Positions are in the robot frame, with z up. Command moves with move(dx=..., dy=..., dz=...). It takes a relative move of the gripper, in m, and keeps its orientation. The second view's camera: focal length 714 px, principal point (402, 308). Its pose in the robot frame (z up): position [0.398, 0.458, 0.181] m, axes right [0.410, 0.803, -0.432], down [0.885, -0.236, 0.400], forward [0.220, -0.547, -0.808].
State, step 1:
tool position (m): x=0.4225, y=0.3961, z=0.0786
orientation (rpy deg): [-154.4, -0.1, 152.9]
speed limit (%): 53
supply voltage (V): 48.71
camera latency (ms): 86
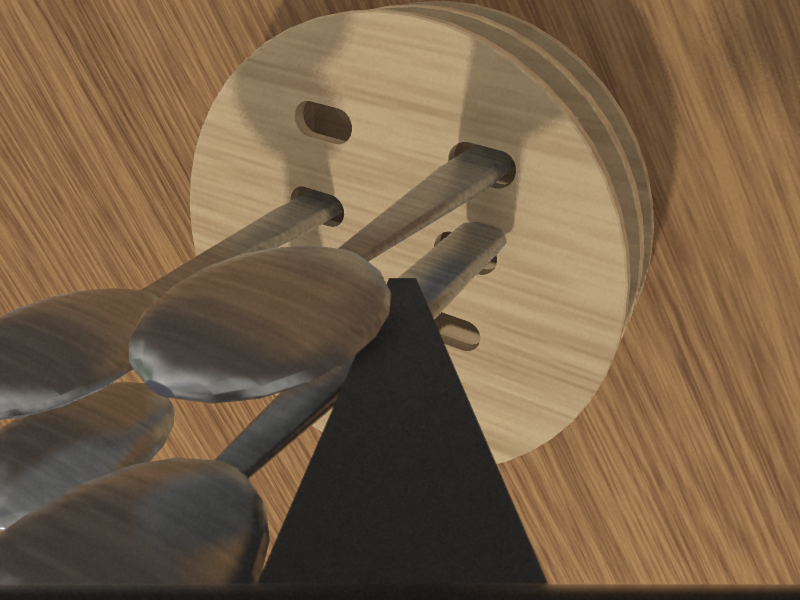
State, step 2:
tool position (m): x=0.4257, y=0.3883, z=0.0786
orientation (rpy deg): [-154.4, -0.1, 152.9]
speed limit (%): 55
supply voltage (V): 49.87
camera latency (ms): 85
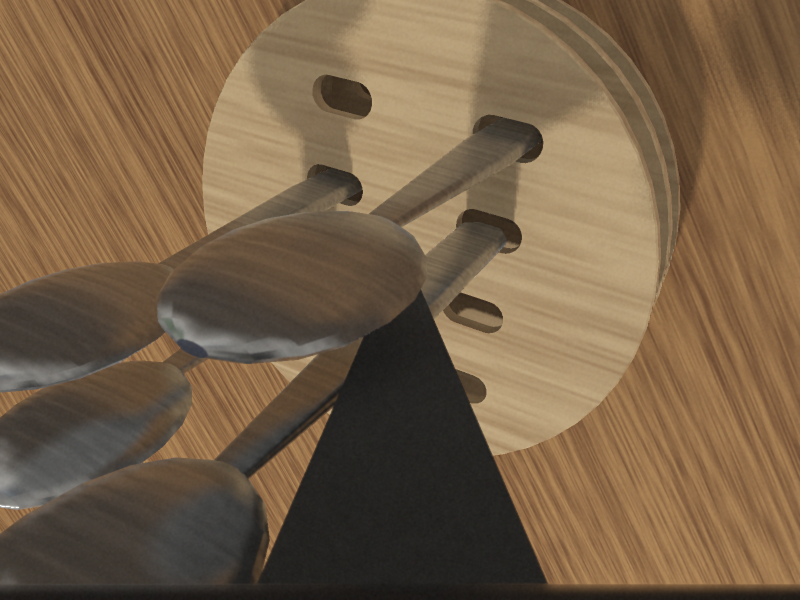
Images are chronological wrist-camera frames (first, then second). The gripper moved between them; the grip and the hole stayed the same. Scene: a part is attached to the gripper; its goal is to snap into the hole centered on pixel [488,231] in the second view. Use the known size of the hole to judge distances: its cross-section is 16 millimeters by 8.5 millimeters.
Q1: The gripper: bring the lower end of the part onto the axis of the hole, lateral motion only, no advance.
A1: move(dx=0.0004, dy=-0.0003, dz=0.0000)
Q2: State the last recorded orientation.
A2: [-154.4, -0.1, 152.9]
